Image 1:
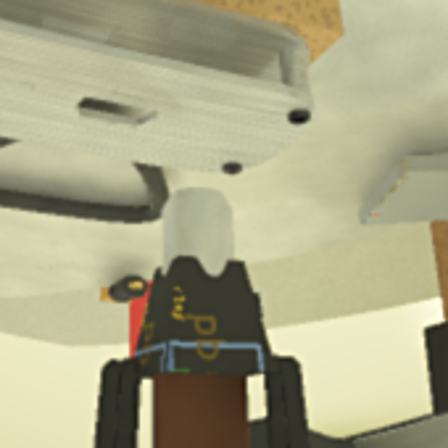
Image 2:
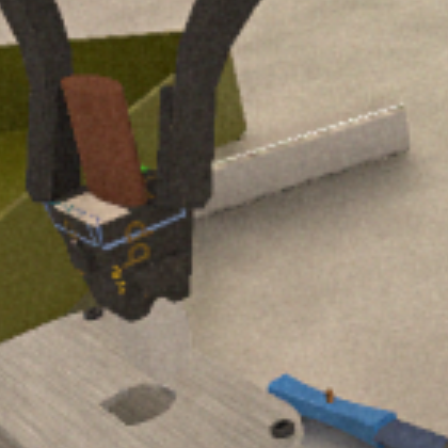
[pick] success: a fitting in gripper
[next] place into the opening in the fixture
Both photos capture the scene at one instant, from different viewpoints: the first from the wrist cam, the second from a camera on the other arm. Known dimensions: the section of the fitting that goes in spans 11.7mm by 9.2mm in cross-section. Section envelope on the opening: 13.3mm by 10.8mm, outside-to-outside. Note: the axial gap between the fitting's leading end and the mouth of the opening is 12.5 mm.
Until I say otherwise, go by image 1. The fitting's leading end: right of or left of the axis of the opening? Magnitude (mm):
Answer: right, 13.6 mm

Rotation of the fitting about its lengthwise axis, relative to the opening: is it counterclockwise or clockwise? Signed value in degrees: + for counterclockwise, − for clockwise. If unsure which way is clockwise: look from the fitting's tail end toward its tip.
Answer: 1

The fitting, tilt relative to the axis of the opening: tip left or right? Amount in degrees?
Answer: 0°

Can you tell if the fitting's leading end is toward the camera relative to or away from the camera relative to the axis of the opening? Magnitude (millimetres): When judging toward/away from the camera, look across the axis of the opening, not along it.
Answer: away, 5.8 mm

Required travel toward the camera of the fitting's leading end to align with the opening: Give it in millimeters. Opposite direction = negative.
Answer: 5.8
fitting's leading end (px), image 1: [197, 196]
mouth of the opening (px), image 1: [116, 112]
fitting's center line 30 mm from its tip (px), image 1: [200, 375]
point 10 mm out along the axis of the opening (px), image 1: [113, 167]
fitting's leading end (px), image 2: [160, 367]
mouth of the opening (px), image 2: [135, 404]
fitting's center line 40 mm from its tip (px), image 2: [103, 132]
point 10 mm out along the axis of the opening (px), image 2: [122, 352]
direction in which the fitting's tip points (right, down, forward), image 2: [0.15, 0.92, 0.35]
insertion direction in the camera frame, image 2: [0.15, 0.92, 0.35]
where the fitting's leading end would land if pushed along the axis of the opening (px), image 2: [176, 435]
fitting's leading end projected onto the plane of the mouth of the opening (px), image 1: [196, 128]

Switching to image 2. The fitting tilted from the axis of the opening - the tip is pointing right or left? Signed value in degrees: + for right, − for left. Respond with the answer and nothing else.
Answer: 0
